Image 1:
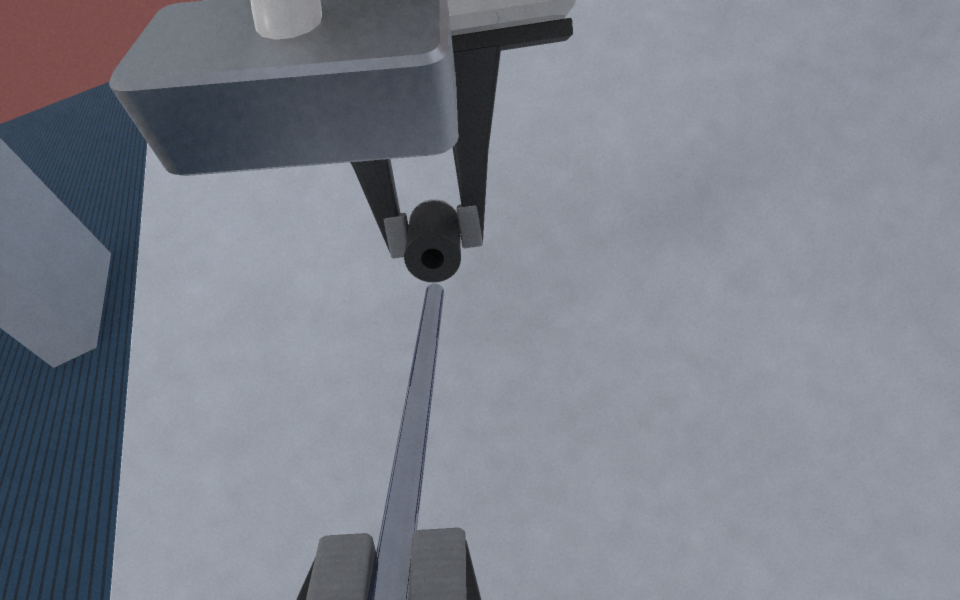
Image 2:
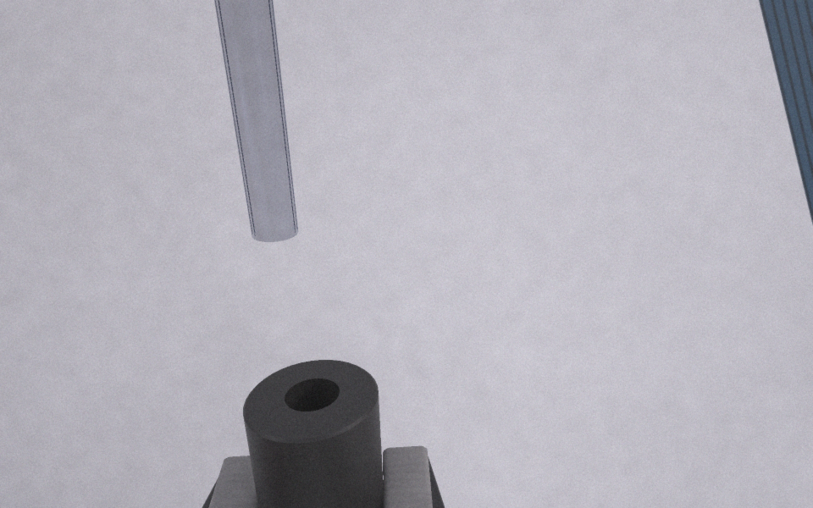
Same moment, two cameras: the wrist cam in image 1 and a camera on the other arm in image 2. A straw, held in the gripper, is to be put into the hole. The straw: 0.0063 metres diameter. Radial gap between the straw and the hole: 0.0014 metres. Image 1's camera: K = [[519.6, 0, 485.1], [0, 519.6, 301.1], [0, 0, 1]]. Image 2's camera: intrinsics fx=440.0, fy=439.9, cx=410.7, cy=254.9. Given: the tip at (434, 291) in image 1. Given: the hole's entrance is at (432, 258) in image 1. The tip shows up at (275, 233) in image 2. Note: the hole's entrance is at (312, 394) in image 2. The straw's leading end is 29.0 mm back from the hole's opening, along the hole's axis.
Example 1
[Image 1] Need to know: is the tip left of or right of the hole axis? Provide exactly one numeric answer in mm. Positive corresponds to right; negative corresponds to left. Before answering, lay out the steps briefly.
Tip at (434, 291), hole at (432, 258)
Gap along the axis ≈ 29.0 mm
Pushed straight in, it lands at (436, 251)
Its miss has a component of 3.8 px right
Scale that way ≈ 2.58 px/mm
Offset = 3.8 / 2.58 = 1.5 mm
Final answer: 1.5
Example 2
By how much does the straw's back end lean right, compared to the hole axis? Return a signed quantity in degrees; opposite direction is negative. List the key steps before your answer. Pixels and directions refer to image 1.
Tip at (434, 291)
50 mm back along its center line: (421, 377)
If it were straight, that would be at (430, 394)
The difference has a component of 9.0 px left
At about 3.89 px/mm, that's 9.0 / 3.89 = 2.3 mm
Its back end leans asin(2.3 / 50) = 3° that way, so its tip points right
Final answer: -3
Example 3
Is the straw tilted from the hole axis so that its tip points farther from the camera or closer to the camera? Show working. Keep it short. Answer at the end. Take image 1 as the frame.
If it were straight, the straw would be seen about 33° from end-on
It's seen about 26° from end-on
Its back end leans 33 - 26 = 7° closer to the camera, so its tip points farther from the camera
Final answer: Farther
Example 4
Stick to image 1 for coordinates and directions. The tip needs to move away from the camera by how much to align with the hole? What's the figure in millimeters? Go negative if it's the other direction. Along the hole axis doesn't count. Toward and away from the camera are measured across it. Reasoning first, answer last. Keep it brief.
Image 1: tip at (434, 291), hole at (432, 258)
Image 2: tip at (275, 233), hole at (312, 394)
Let g be the gap along the axis, d the offset away from image 1's camera, and s the offset to the right in image 1
s ≈ 1.5 mm
In image 1 it looks 11.2 mm out along the axis: 0.48 g + 0.88 d - 0.01 s = 11.2
In image 2 it looks 22.5 mm out along the axis: 0.82 g + 0.51 d + 0.24 s = 22.5
Solving: g = 28.9 mm, d = -3.0 mm
Final answer: 3.0
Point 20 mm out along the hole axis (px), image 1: (431, 285)
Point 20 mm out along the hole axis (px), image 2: (300, 283)
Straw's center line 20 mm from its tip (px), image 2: (255, 81)
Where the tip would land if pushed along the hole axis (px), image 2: (296, 405)
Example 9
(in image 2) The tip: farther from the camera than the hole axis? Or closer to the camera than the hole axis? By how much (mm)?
Closer, 2.2 mm
